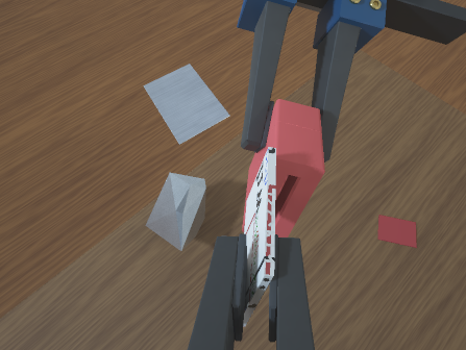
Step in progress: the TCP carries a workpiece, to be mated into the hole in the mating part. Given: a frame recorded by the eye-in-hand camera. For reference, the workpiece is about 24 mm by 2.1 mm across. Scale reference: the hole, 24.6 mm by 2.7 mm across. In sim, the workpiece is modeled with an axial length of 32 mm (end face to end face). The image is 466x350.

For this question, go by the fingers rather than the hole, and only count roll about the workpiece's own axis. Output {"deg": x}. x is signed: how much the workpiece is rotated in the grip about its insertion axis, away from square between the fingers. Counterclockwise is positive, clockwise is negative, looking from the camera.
{"deg": -15}

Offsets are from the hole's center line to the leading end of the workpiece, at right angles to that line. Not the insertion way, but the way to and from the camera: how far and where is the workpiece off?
12.3 mm too close to the camera

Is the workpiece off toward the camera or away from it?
toward

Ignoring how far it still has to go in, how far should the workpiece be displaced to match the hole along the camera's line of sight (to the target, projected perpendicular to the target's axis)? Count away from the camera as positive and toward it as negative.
+12.3 mm

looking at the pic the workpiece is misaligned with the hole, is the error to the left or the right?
to the left

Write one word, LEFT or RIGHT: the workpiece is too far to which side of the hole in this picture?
LEFT
